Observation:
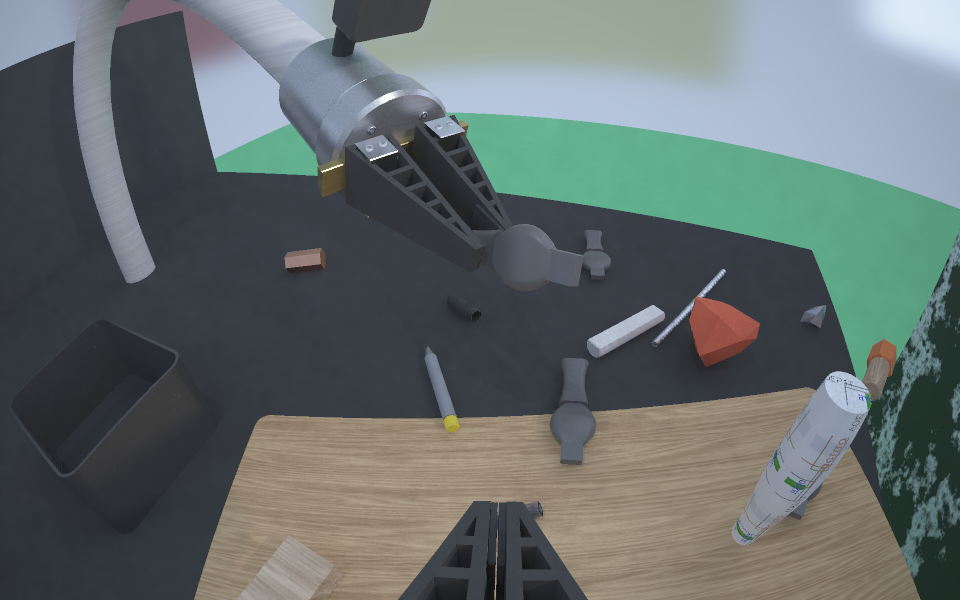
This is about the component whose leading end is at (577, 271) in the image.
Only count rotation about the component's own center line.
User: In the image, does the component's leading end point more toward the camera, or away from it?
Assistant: toward

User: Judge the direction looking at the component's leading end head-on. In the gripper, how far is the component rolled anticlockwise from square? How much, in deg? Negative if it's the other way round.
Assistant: -25

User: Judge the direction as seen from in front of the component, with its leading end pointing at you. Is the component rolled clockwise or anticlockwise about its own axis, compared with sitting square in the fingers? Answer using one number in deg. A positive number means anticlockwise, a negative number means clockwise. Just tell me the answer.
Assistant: -25
